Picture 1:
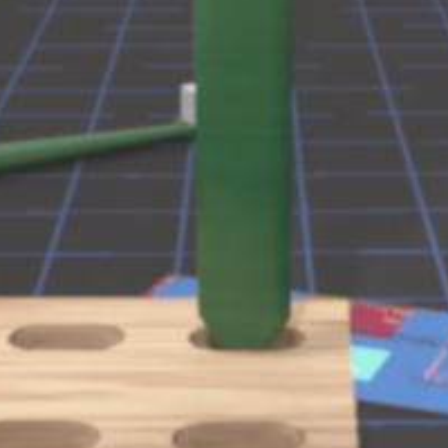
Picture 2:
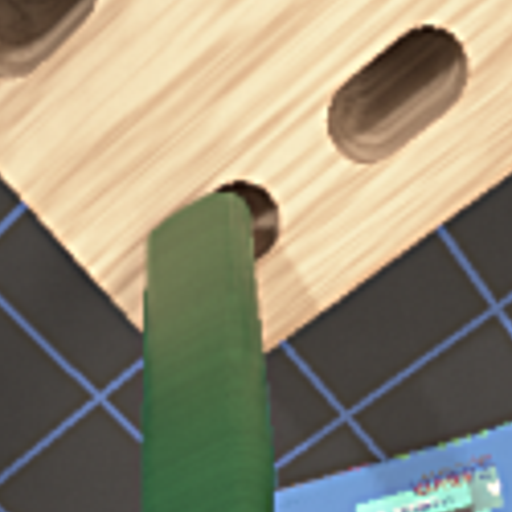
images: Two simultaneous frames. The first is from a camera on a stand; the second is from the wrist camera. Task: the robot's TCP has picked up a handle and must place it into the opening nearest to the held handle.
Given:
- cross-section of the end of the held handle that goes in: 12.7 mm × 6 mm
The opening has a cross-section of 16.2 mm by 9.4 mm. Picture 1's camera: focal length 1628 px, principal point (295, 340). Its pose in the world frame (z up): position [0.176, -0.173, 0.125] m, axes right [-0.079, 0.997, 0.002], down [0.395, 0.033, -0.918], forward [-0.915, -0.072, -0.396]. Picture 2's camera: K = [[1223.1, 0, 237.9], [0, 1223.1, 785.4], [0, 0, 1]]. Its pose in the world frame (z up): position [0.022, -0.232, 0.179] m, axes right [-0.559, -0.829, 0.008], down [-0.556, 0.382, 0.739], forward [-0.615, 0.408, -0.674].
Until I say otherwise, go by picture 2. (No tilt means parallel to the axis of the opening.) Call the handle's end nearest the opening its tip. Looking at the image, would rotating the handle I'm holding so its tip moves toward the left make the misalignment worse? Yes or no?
Yes

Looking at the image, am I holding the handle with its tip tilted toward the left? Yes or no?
Yes
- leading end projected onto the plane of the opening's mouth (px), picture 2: (197, 213)
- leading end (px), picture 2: (197, 217)
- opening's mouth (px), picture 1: (246, 337)
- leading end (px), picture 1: (244, 343)

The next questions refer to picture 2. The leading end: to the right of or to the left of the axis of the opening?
left

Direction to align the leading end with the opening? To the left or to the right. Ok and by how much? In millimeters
right, 2.4 mm
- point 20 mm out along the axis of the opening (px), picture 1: (245, 198)

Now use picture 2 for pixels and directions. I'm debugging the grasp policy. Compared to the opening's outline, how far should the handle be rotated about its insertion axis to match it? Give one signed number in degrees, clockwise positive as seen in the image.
-9.7°

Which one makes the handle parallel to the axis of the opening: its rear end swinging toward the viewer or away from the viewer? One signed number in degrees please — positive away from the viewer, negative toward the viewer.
-2.8

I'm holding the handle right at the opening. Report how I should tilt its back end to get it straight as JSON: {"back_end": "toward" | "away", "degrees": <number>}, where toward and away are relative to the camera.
{"back_end": "toward", "degrees": 2.8}
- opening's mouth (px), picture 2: (217, 241)

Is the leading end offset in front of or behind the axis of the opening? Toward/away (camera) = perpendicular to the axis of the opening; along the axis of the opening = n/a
in front

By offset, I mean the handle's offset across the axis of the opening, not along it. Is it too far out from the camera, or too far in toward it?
Too far in toward the camera, 3.1 mm.
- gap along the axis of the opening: 0.9 mm
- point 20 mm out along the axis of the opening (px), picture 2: (216, 325)
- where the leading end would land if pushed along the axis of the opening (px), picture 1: (244, 349)

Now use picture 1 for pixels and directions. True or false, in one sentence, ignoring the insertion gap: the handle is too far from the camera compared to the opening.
False, it is not too far from the camera.

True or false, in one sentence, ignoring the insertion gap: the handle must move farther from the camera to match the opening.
True, it must move farther from the camera.
